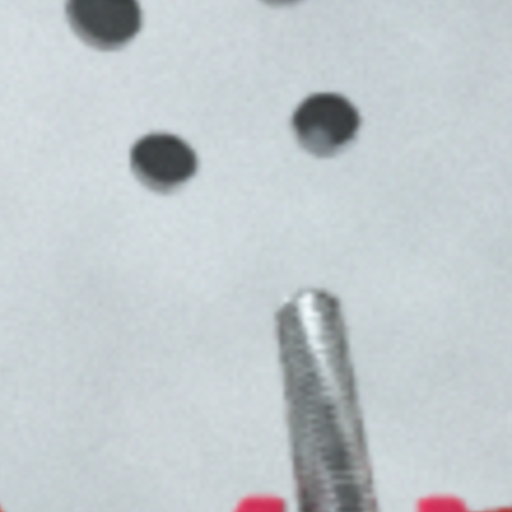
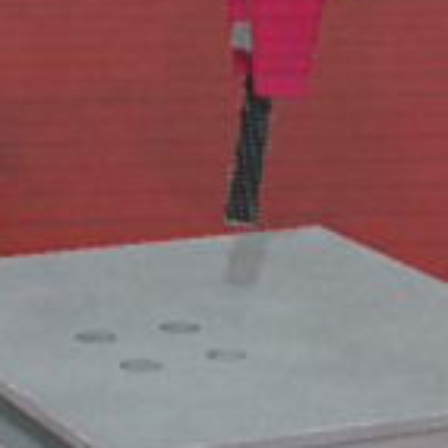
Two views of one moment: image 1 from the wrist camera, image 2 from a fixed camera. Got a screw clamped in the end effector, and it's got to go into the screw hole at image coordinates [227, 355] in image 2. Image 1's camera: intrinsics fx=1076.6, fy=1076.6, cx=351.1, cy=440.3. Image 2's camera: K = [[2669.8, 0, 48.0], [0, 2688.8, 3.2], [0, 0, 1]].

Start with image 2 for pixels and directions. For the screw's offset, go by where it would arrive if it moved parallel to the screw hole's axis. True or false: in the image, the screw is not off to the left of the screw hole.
True
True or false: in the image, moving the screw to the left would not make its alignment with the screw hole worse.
True
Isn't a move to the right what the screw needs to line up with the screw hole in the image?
No
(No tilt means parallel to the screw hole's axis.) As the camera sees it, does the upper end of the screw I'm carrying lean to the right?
Yes
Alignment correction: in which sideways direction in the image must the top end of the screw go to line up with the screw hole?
Left
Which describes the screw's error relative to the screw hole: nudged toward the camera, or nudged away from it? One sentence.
It's nudged away from the camera.
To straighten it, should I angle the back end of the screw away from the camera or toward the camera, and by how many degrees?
Toward the camera, 9 degrees
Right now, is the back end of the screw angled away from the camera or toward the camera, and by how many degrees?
Away from the camera, 9 degrees
